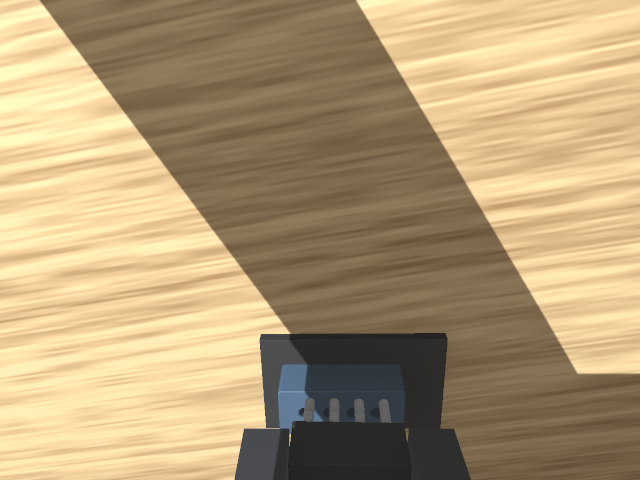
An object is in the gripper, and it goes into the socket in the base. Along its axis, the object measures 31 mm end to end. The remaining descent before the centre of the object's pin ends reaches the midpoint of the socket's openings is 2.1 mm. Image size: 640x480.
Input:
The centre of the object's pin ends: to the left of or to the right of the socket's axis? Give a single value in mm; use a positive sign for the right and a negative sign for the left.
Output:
2

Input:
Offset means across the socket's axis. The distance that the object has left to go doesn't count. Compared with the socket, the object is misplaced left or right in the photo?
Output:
Right

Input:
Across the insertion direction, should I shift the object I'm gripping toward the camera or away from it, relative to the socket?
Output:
I should shift it away from the camera.

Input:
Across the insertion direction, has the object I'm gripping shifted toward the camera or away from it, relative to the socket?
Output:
It has shifted toward the camera.

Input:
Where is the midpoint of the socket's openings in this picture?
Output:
(341, 413)

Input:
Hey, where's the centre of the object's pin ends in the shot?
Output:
(346, 402)

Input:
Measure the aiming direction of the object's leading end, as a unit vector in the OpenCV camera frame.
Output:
[0.03, -0.37, 0.93]

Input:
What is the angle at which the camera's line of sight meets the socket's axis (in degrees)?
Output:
40

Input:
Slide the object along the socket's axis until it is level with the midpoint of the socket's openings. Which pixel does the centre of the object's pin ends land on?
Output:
(346, 398)

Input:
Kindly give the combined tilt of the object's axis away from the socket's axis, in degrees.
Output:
0
